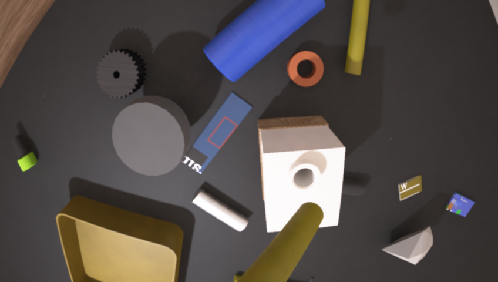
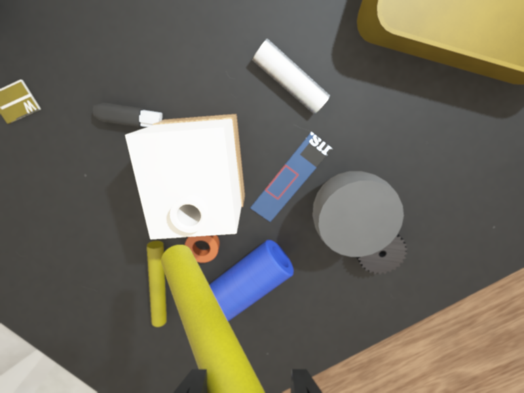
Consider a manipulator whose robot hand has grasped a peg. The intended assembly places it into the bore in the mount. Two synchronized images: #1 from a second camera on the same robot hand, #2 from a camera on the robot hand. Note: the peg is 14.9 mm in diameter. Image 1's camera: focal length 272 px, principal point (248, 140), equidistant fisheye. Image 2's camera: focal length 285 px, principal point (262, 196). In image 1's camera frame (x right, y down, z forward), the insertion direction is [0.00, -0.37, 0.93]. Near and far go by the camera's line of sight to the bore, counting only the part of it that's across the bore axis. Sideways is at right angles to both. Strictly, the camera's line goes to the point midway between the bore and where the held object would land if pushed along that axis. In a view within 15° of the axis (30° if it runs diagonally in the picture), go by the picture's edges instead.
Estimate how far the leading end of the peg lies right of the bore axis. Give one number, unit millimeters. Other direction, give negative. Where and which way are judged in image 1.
-3.6
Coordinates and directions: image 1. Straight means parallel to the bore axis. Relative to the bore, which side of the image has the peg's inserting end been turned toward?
Right
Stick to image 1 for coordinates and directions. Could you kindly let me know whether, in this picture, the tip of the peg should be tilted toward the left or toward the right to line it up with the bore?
The tip should be tilted toward the left.
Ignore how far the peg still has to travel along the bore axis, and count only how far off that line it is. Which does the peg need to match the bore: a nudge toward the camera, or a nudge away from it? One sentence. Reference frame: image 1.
It needs a nudge away from the camera.
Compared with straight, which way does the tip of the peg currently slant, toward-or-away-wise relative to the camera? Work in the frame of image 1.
Away from the camera
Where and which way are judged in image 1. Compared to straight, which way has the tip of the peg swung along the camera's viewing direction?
Away from the camera
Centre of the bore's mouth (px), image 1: (304, 178)
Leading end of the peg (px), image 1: (310, 214)
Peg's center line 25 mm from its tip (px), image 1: (295, 237)
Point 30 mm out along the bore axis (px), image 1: (313, 202)
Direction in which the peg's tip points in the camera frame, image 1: [0.48, -0.21, 0.85]
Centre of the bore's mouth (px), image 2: (188, 216)
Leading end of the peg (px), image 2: (176, 257)
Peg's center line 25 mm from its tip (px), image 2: (191, 292)
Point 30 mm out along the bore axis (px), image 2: (174, 240)
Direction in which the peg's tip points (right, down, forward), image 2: [-0.48, -0.41, 0.77]
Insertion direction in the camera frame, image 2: [0.00, -0.36, 0.93]
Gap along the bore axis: 43.7 mm
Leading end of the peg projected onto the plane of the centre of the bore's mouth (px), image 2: (196, 219)
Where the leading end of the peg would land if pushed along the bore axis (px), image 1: (298, 176)
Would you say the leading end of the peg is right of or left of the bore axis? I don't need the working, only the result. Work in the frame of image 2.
Right
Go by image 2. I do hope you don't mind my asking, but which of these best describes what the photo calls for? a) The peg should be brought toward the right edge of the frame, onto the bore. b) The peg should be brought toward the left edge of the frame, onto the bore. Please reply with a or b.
b
